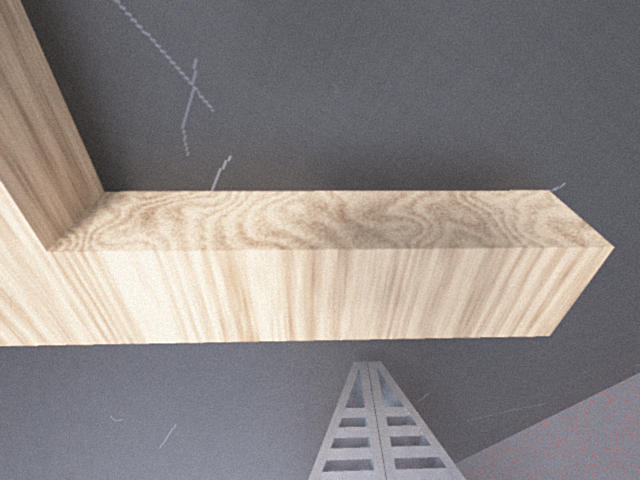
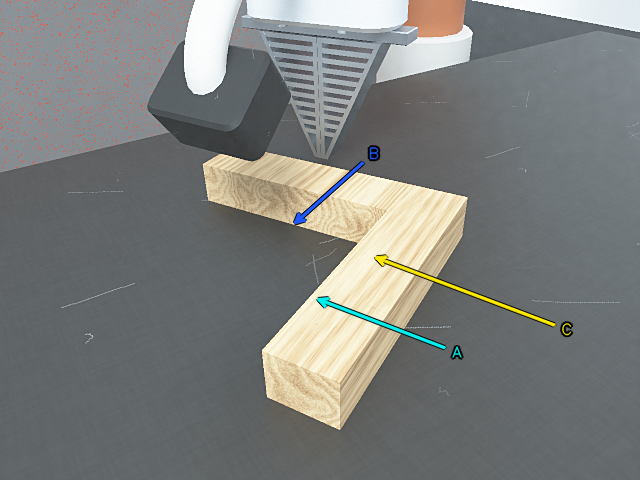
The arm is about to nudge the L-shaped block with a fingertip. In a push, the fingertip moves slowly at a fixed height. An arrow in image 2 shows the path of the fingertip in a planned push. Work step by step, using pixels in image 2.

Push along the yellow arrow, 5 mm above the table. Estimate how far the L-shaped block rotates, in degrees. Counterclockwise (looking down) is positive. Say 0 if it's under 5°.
Center of mass: (341, 235)
Path: (553, 324) to (376, 257)
Looking along the push, its line passes 1 mm right of the center of mass.
That leaves almost no lever to turn it.
Answer: 0
